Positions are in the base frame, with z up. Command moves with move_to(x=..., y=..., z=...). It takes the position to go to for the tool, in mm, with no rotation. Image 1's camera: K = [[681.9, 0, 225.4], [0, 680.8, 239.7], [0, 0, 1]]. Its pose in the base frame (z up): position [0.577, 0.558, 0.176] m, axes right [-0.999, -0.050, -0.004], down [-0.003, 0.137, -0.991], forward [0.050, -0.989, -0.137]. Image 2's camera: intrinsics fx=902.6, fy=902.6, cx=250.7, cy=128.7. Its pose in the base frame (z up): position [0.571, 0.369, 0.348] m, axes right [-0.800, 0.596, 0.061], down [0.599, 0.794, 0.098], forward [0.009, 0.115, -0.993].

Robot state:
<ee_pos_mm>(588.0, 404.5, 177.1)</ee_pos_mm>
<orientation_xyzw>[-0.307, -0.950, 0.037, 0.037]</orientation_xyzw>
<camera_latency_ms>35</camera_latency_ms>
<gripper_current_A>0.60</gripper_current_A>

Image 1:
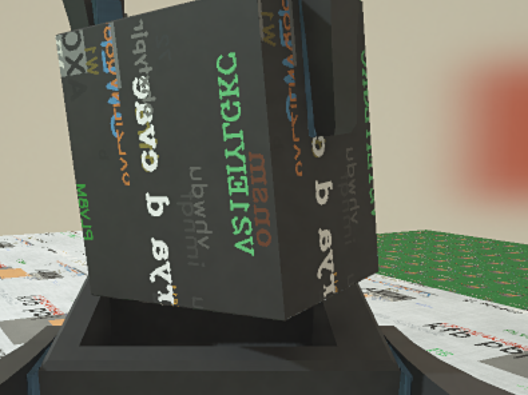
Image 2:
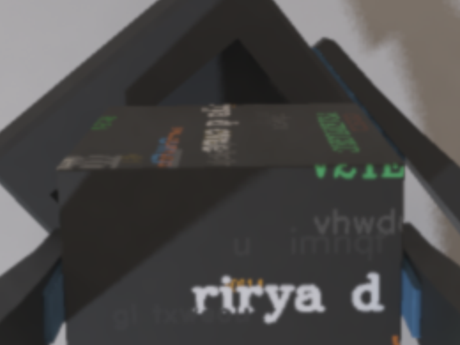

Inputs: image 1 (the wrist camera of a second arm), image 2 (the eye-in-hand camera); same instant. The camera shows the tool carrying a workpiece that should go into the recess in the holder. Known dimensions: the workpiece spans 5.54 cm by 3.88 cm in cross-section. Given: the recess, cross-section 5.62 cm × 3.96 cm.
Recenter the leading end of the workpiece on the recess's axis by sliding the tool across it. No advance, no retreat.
move_to(x=593.7, y=400.1, z=178.0)
